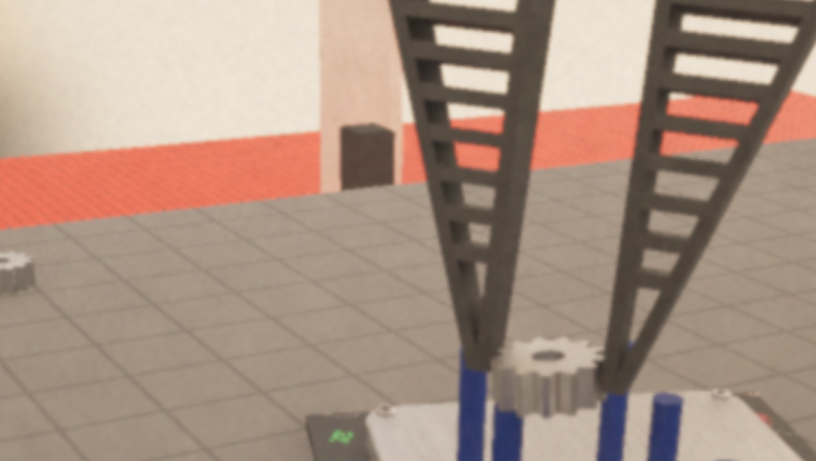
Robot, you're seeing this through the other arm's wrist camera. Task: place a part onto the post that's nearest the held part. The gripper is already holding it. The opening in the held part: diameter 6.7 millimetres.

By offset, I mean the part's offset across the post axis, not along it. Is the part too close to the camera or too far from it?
Too close
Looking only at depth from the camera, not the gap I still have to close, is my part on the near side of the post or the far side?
It's on the near side.
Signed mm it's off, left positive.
-7.6 mm
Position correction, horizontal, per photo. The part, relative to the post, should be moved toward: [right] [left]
Left
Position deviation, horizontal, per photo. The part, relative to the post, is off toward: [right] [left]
Right
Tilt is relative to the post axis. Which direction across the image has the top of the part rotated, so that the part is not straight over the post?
Left
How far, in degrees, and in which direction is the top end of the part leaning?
4.8° to the left
